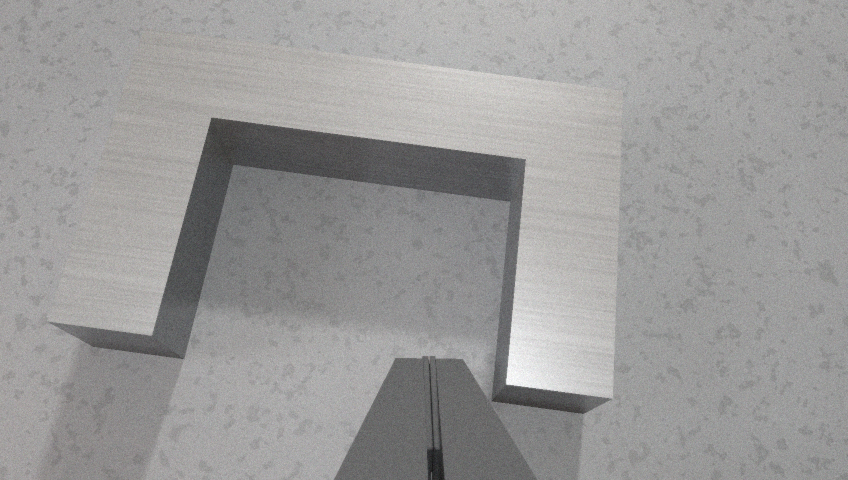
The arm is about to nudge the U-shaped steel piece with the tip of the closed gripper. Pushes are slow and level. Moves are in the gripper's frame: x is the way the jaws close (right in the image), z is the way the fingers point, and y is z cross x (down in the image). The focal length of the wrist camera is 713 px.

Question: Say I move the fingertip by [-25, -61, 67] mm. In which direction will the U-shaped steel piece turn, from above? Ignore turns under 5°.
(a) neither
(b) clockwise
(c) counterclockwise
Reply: c

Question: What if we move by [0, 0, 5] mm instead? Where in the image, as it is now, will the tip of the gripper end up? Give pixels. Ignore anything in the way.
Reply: [427, 357]
